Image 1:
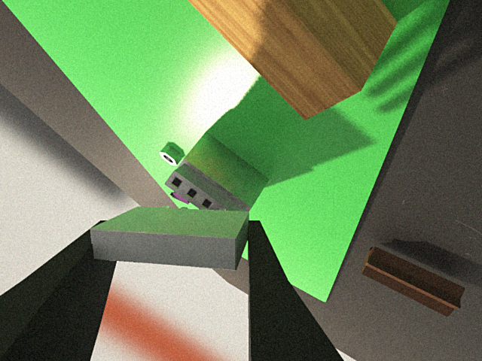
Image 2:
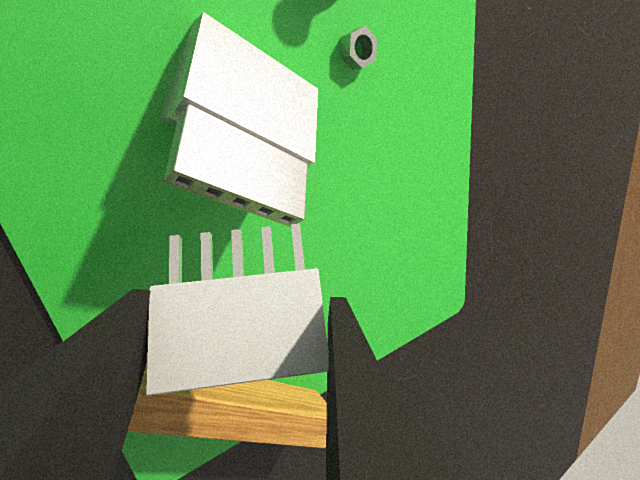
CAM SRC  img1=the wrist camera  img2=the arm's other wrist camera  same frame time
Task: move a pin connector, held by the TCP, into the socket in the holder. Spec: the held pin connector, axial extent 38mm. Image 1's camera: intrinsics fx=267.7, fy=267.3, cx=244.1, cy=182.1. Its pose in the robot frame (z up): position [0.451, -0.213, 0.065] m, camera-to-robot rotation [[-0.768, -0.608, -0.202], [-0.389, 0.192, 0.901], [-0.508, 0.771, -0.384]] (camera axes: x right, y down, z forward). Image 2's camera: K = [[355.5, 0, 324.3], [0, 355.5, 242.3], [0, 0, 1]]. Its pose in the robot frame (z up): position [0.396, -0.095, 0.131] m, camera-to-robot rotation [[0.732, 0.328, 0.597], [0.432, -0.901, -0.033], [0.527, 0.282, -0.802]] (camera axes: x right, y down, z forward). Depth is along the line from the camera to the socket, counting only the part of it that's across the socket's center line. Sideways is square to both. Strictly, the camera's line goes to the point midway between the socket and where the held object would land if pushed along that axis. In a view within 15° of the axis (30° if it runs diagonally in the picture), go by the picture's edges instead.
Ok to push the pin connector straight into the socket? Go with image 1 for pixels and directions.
No. Tilt the pin connector's back end 9° right, pivoting on its leading end. Roll it 37° clockwise, as seen from its back end. Then guide it straight in.
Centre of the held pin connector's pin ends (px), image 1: (203, 210)
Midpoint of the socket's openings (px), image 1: (206, 204)
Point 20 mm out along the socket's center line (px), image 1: (199, 220)
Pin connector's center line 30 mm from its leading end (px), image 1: (173, 237)
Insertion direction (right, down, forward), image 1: [0.00, -0.22, 0.97]
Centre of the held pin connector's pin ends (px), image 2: (236, 231)
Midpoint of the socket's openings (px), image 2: (240, 202)
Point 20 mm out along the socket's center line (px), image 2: (231, 270)
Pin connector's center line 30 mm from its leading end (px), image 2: (242, 345)
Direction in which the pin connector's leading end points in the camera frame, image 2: [-0.12, -0.94, 0.31]
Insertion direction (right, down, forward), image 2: [0.03, -0.93, 0.37]
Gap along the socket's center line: 8.8 mm
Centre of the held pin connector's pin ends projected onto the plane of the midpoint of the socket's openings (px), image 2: (240, 202)
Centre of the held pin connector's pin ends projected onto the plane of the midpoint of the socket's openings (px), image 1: (206, 204)
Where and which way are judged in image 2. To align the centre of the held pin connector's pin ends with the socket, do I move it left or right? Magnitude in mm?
0.0 mm
